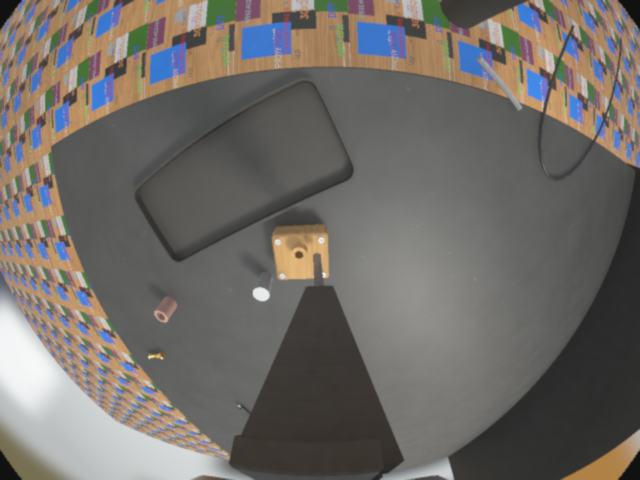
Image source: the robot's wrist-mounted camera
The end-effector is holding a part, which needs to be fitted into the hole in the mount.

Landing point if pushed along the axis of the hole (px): (317,254)
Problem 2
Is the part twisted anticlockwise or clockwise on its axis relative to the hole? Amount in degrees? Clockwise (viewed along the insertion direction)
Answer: Unclear from this view: probably between 26.0° clockwise and 4.0° anticlockwise. I'd look again from closer, or from another side.
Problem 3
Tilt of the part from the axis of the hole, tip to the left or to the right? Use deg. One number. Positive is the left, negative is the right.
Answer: +1.7
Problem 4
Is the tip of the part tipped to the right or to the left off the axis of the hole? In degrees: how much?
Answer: Left, 1.7°
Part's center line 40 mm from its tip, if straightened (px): (317,285)
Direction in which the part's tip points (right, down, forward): [-0.04, -0.42, 0.90]
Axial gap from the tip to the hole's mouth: 2 mm
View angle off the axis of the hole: 29.1°
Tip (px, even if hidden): (317,256)
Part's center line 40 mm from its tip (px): (318,285)
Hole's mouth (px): (299,254)
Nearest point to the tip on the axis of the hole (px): (298,256)
